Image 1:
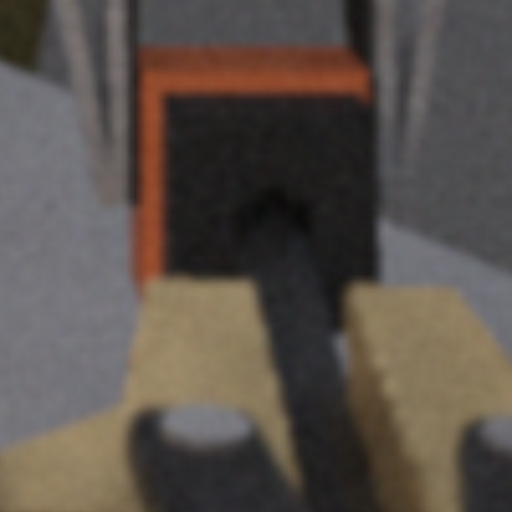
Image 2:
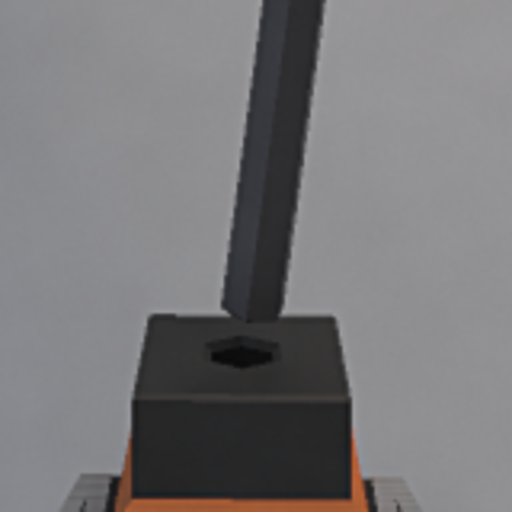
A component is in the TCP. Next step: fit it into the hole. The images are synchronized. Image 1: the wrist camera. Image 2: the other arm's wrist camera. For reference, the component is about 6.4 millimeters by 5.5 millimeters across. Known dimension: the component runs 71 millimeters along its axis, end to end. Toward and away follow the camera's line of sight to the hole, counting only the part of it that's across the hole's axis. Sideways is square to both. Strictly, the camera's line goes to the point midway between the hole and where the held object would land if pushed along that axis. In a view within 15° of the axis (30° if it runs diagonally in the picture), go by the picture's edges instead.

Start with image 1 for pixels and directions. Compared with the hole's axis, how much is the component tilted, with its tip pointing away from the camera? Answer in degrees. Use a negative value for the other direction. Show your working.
Tip at (273, 252)
50 mm back along its center line: (311, 436)
If it were straight, that would be at (414, 501)
The difference has a component of 104.6 px closer to the camera
At about 15.88 px/mm, that's 104.6 / 15.88 = 6.6 mm
Its back end leans asin(6.6 / 50) = 8° that way, so its tip points farther from the camera
=> 8

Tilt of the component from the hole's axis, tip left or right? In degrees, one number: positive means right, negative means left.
4

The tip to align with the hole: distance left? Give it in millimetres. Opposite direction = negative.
-1.4

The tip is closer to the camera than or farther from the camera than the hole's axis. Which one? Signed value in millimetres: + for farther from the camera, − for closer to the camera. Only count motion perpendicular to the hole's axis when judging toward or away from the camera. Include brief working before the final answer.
Image 1: tip at (273, 252), hole at (276, 226)
Image 2: tip at (251, 310), hole at (242, 351)
Let g be the gap along the axis, d the offset away from image 1's camera, and s the offset to the right in image 1
s ≈ -1.4 mm
In image 1 it looks 1.7 mm out along the axis: 0.33 g + 0.94 d + 0.01 s = 1.7
In image 2 it looks 3.5 mm out along the axis: 0.94 g + 0.3 d - 0.18 s = 3.5
Solving: g = 3.2 mm, d = 0.7 mm
=> 0.7

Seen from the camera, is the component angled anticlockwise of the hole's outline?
No

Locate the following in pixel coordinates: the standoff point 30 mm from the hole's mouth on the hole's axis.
(348, 347)

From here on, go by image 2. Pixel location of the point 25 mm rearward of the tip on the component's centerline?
(287, 49)

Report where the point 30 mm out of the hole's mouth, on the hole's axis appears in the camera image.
(243, 27)

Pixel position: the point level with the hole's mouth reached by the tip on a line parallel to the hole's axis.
(251, 346)

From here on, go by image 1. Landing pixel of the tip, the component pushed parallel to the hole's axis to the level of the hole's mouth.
(267, 240)

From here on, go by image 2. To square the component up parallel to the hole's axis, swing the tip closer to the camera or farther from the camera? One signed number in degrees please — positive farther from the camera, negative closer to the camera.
-4
